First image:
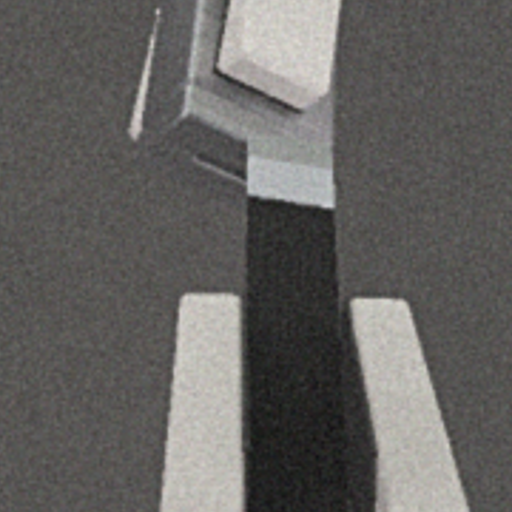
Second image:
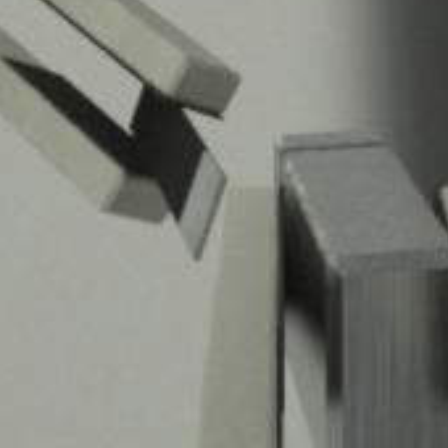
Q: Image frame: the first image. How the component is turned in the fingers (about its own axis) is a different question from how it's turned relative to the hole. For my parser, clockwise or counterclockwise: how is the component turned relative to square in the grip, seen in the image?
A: clockwise
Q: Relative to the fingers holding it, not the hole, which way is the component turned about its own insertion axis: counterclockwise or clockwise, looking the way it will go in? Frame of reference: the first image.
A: Clockwise
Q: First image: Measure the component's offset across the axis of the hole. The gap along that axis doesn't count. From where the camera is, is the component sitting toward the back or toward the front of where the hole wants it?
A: front
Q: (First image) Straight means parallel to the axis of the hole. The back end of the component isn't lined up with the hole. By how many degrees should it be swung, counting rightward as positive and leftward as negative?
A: -3°
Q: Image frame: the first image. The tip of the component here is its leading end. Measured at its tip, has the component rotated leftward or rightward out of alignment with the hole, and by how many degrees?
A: Leftward, 3°
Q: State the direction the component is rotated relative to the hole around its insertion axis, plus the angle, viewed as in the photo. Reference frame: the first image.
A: counterclockwise, 20°
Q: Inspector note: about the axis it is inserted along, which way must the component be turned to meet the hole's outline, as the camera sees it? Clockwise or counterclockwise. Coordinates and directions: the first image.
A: clockwise
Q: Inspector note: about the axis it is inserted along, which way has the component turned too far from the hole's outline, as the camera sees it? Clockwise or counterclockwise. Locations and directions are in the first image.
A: counterclockwise
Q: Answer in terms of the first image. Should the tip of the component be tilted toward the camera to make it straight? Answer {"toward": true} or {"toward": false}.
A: {"toward": true}
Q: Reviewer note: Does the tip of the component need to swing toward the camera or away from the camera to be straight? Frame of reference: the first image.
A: The tip needs to swing 6° toward the camera.
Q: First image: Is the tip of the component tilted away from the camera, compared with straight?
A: Yes
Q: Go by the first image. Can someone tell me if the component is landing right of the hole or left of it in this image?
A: It's landing right of it.
